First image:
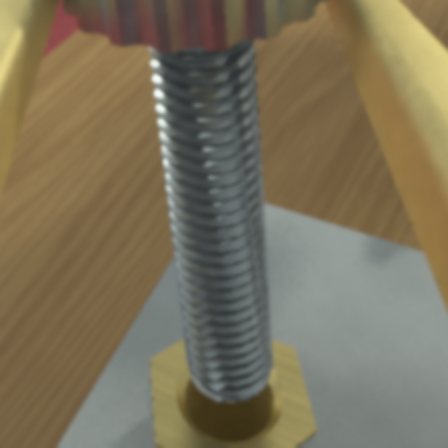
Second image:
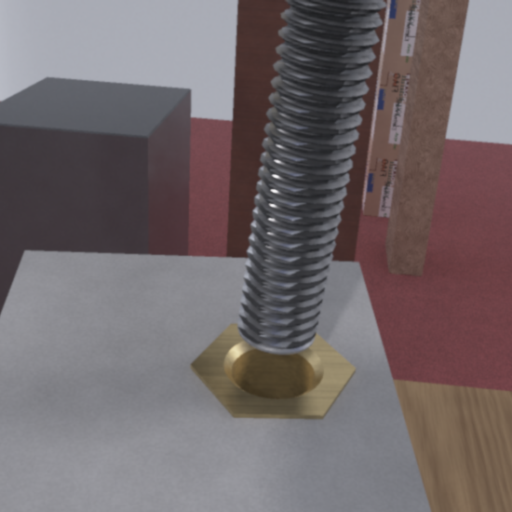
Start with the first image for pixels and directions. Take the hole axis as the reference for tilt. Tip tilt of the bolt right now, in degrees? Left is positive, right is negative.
-4.2°
